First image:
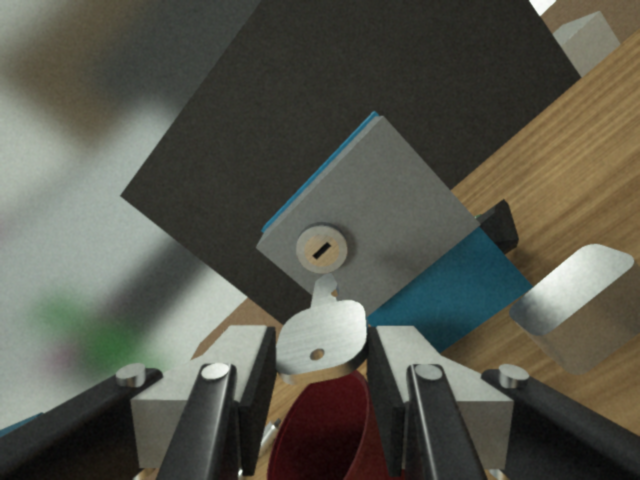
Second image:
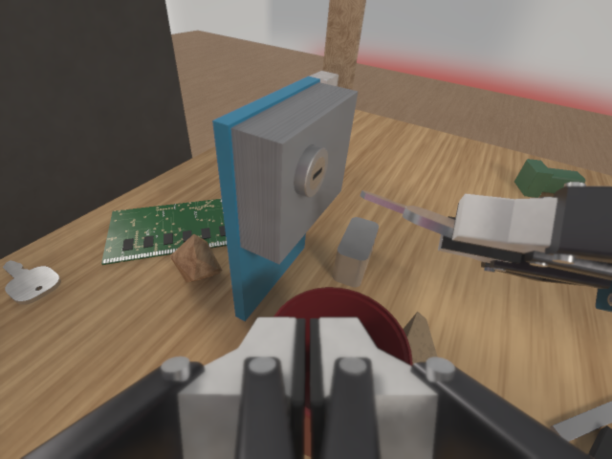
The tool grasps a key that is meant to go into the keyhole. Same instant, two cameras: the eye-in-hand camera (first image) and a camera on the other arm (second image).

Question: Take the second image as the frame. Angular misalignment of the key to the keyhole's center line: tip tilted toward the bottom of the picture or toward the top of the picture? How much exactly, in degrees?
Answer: up, 2°
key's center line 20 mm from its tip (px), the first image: (325, 310)
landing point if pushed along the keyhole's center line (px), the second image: (317, 178)
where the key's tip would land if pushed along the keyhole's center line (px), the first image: (328, 253)
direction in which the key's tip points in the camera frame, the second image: [-0.84, -0.39, 0.38]
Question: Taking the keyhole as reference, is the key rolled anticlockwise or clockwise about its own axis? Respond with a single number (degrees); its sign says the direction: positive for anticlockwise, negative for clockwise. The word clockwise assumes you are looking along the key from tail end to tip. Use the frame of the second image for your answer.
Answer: -26
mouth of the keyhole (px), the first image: (321, 250)
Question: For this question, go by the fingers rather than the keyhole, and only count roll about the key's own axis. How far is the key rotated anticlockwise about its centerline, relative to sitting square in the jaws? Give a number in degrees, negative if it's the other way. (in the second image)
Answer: 20
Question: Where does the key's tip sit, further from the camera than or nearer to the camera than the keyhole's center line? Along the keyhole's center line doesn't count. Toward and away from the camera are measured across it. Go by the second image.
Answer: further
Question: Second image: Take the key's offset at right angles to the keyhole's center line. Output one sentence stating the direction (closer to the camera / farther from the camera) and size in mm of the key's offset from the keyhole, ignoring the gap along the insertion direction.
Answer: The key is 2.6 mm farther from the camera.
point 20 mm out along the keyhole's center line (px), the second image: (360, 187)
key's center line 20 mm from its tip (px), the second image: (406, 210)
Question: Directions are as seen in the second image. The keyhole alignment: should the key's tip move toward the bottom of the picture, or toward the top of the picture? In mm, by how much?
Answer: up, 2.0 mm
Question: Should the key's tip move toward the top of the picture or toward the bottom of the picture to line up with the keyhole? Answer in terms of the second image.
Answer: up
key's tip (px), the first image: (328, 276)
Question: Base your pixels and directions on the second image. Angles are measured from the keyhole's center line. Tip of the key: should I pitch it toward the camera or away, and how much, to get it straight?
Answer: Toward, 4°
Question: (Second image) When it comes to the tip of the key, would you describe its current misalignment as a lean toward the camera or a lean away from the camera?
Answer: Away
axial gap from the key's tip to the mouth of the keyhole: 20.9 mm
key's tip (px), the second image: (361, 193)
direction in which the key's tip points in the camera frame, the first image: [0.08, -0.41, 0.91]
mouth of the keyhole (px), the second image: (317, 173)
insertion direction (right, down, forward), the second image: [-0.88, -0.35, 0.32]
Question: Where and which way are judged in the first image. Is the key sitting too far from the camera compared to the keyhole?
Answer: Yes
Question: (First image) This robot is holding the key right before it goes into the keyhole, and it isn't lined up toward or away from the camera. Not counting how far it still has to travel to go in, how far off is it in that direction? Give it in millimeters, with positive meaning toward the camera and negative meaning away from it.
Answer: -1.3 mm
